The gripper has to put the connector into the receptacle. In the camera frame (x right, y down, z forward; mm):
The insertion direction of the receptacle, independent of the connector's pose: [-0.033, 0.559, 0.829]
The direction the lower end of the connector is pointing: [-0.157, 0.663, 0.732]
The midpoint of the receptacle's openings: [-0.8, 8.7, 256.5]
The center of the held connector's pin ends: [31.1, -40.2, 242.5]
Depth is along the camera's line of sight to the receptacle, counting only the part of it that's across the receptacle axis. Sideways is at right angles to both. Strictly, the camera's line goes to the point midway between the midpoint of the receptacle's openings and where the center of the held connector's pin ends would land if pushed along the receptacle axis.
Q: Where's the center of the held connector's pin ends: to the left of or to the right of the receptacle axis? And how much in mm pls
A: 26 mm right

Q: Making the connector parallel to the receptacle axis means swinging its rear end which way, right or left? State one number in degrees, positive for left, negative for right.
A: 5.9

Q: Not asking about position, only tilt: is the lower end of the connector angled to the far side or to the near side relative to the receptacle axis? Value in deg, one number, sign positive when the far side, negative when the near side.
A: -9.1

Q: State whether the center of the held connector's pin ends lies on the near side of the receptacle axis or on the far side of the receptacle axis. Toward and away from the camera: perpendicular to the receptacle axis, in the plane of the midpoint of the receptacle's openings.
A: far side
